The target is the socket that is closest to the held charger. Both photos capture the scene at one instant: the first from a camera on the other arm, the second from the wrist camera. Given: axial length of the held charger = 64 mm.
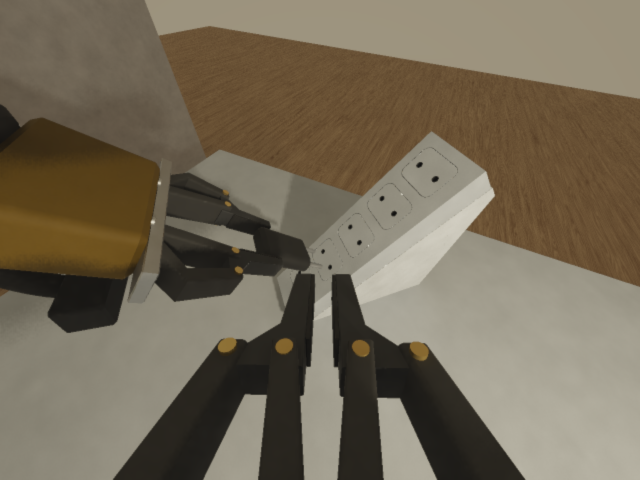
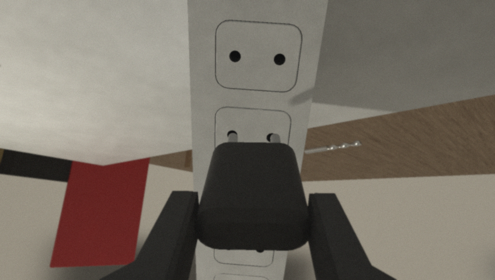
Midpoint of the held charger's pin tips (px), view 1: [317, 259]
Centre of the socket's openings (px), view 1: [326, 259]
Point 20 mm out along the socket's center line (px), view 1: [312, 255]
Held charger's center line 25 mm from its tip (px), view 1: [297, 253]
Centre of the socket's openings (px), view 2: [251, 136]
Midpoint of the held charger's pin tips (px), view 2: [254, 137]
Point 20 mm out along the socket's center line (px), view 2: [249, 157]
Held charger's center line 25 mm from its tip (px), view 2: [253, 165]
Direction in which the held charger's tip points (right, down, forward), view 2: [0.02, -0.44, 0.90]
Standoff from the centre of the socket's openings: 8 mm
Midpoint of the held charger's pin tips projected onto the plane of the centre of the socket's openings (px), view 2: [254, 129]
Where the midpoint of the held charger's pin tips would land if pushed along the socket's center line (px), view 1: [323, 260]
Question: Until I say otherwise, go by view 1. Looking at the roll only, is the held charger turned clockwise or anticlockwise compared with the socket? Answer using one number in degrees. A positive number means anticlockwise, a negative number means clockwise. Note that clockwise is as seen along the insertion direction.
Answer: 3.1
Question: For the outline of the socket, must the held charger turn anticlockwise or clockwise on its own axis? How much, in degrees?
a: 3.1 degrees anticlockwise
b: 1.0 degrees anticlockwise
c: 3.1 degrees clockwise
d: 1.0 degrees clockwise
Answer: c
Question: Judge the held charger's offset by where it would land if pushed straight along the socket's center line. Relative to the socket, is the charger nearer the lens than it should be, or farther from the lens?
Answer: Farther
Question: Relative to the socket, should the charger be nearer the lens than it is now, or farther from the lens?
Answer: Nearer
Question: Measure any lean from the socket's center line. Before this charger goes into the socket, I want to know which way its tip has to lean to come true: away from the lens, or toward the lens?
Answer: Away from the lens
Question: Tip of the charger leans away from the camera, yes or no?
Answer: No
